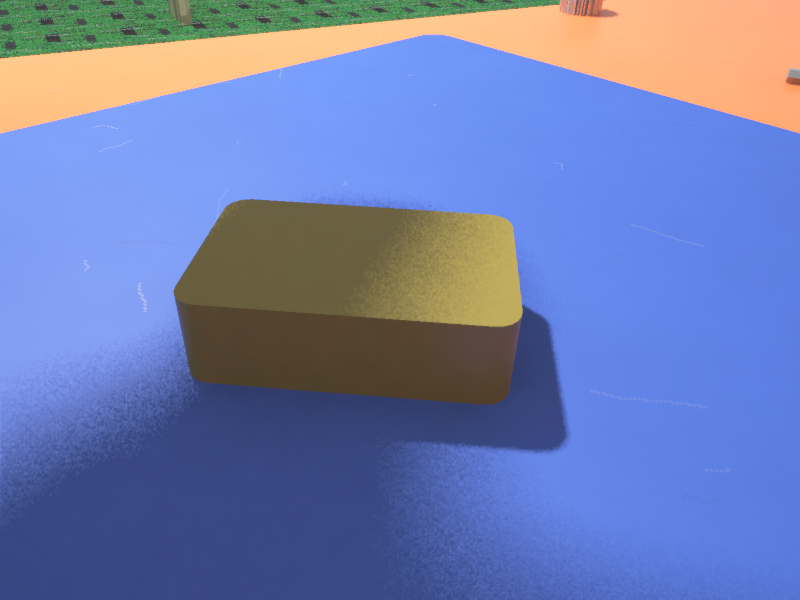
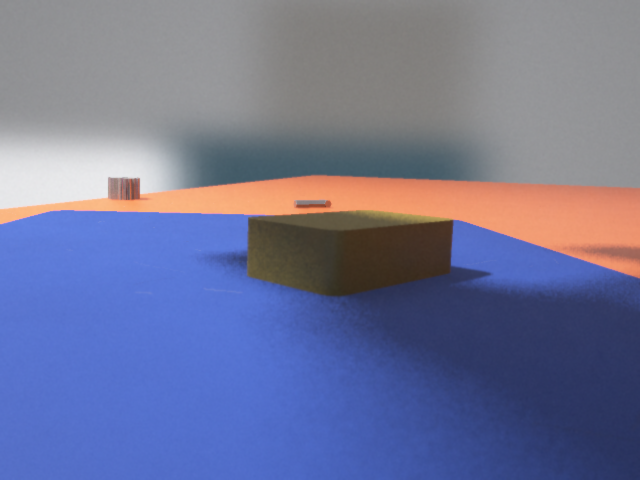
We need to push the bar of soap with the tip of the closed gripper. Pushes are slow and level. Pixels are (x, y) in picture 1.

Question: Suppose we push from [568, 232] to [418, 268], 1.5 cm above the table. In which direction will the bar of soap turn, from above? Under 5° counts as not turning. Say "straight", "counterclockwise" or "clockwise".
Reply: straight
